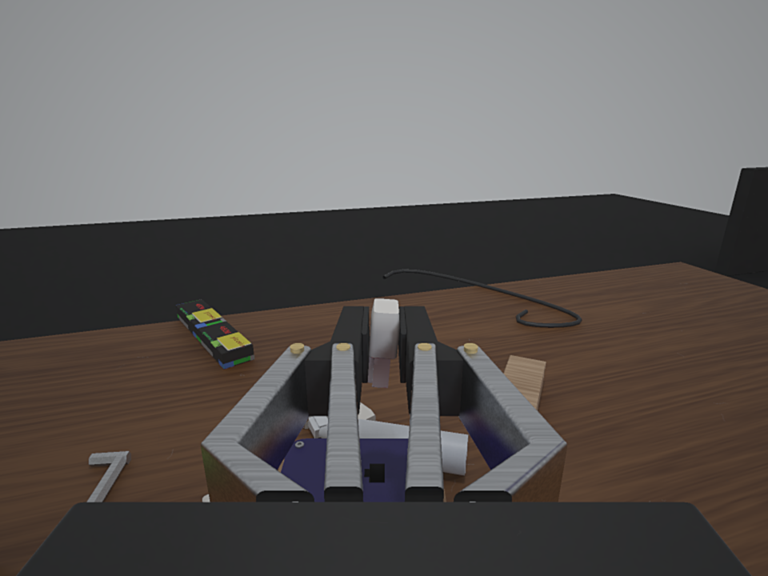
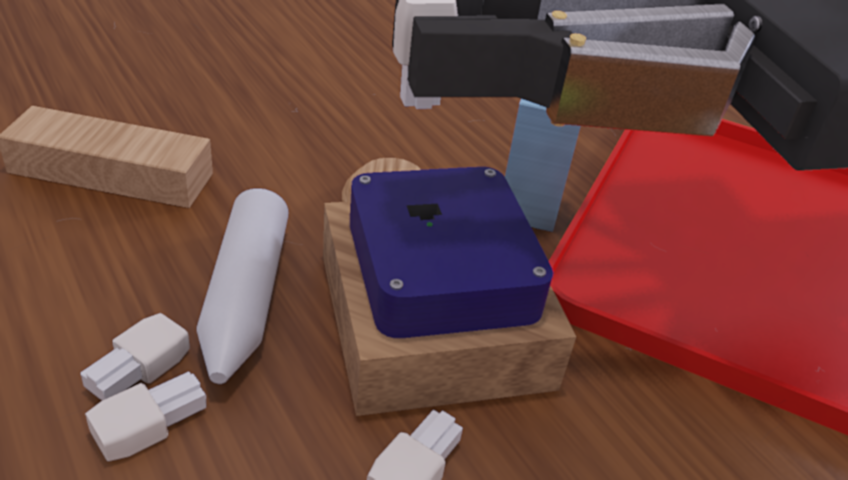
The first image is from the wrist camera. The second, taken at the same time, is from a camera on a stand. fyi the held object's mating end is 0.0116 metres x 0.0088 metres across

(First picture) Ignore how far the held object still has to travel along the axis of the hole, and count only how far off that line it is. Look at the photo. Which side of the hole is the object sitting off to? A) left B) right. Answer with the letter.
B

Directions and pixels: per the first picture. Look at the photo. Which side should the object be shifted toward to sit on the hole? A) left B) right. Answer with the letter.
A

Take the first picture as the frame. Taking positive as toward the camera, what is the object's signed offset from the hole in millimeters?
-5.6 mm

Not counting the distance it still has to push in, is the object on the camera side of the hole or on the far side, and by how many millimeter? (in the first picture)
On the far side, 5.6 mm.

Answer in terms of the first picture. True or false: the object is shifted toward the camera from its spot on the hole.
False

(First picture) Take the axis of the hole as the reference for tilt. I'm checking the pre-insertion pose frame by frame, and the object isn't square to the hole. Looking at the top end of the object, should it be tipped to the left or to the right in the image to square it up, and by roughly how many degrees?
To the left, about 4°
